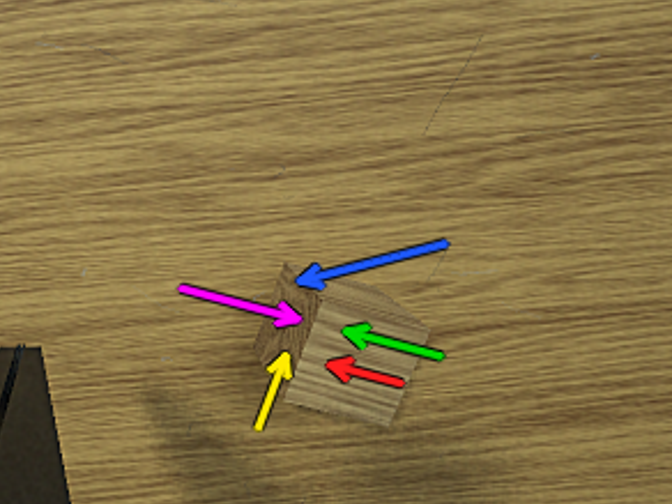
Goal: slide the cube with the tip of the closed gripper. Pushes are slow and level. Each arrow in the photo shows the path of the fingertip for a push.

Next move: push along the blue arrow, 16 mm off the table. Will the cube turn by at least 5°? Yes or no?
Yes

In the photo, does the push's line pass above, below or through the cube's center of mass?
Above it

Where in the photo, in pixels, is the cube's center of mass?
(333, 339)

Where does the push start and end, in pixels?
From (444, 243) to (300, 281)
